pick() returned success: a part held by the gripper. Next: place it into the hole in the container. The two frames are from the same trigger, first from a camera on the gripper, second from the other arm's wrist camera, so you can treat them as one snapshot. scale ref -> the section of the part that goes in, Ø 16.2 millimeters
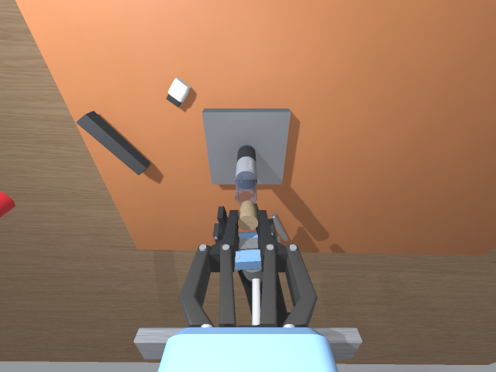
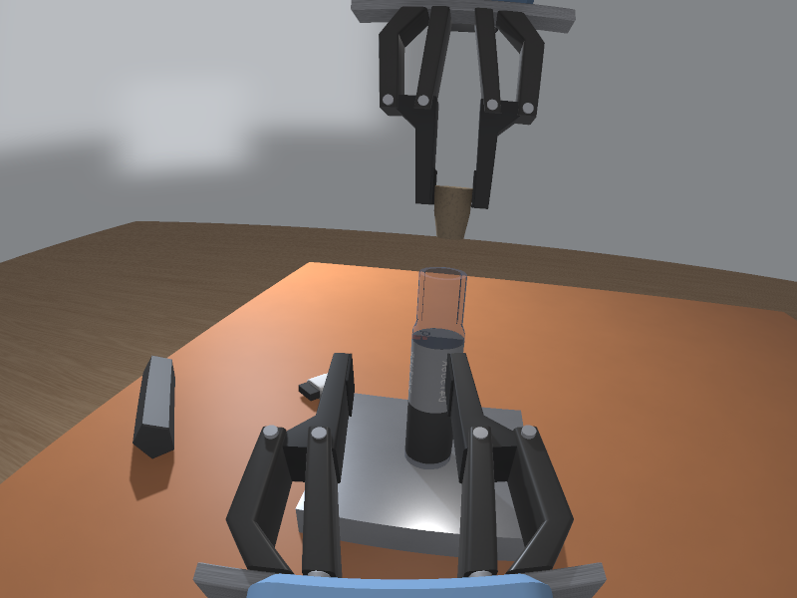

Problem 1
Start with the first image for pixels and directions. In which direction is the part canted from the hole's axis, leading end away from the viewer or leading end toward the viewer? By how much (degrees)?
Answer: 2° away

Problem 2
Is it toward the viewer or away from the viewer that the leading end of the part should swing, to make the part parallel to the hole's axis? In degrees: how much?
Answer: 2° toward

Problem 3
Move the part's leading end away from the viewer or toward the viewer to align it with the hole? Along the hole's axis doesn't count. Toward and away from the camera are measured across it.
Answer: away

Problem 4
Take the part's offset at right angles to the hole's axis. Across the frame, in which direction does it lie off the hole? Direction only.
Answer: right
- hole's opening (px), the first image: (246, 198)
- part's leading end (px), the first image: (247, 205)
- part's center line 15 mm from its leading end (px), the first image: (247, 216)
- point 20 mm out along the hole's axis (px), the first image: (245, 212)
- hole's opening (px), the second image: (443, 273)
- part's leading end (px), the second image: (450, 237)
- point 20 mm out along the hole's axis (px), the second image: (446, 229)
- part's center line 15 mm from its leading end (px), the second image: (452, 204)
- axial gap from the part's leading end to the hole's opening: 15.8 mm
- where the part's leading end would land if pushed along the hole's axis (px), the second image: (447, 271)
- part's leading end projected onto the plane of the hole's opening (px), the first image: (247, 195)

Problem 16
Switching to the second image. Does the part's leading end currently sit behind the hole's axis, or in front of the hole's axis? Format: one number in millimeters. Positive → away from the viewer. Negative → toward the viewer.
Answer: 4.3
